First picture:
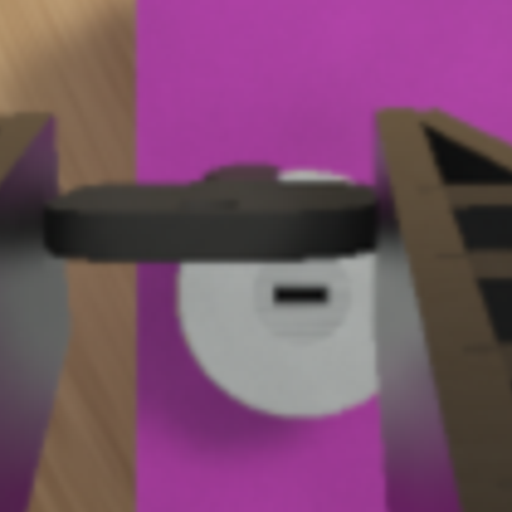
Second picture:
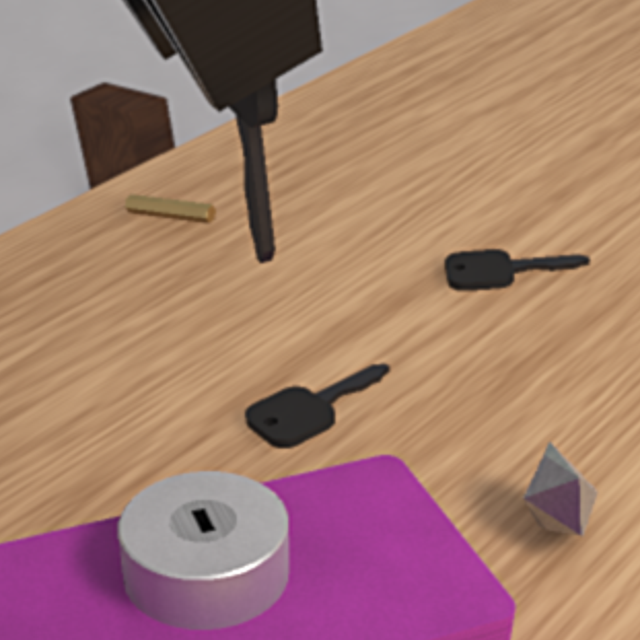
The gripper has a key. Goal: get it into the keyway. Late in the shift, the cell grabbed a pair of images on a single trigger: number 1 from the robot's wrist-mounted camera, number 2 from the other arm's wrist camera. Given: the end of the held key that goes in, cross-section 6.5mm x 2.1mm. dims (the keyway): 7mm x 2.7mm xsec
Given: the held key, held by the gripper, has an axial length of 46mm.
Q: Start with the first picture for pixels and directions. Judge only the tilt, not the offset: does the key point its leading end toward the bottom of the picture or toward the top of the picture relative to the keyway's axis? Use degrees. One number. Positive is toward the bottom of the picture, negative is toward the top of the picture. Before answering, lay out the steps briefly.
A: Leading end at (245,174)
30 mm back along its center line: (222,209)
If it were straight, that would be at (225,169)
The difference has a component of 40.0 px toward the bottom of the picture
At about 13.92 px/mm, that's 40.0 / 13.92 = 2.9 mm
Its rear end leans asin(2.9 / 30) = 6° that way, so its leading end points toward the top of the picture
Final answer: -6
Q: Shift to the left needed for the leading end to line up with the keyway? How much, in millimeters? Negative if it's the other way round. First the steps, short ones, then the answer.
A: Leading end at (245,174), keyway at (302,295)
Gap along the axis ≈ 47.7 mm
Pushed straight in, it lands at (263,179)
Its miss has a component of 38.4 px to the left
Scale that way ≈ 7.99 px/mm
Offset = 38.4 / 7.99 = 4.8 mm
Final answer: -4.8
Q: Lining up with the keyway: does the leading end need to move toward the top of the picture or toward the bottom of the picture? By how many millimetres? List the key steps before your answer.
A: Leading end at (245,174), keyway at (302,295)
Gap along the axis ≈ 47.7 mm
Pushed straight in, it lands at (263,179)
Its miss has a component of 115.4 px toward the top of the picture
Scale that way ≈ 7.93 px/mm
Offset = 115.4 / 7.93 = 14.6 mm
Final answer: down, 14.6 mm
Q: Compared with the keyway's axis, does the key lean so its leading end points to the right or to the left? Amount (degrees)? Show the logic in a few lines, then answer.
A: Leading end at (245,174)
30 mm back along its center line: (222,209)
If it were straight, that would be at (225,169)
The difference has a component of 3.2 px to the left
At about 13.97 px/mm, that's 3.2 / 13.97 = 0.2 mm
Its rear end leans asin(0.2 / 30) = 0° that way
Final answer: 0°
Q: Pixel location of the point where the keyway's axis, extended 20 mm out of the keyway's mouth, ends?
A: (300,307)
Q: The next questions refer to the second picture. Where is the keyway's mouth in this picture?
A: (203,520)
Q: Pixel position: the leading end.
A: (264,259)
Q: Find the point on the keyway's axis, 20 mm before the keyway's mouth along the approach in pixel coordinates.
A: (197,431)
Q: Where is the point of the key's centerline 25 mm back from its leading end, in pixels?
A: (246,112)
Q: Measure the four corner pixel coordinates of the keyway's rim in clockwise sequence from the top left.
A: (190,511), (204,508), (216,530), (202,533)
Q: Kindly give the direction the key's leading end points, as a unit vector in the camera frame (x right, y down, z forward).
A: [0.11, 0.79, 0.61]
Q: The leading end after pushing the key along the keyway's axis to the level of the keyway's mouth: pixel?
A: (268,488)
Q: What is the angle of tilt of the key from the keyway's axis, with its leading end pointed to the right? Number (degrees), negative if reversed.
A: 5
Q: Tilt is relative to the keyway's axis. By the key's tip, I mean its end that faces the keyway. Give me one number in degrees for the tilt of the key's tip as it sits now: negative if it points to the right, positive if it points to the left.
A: -5°
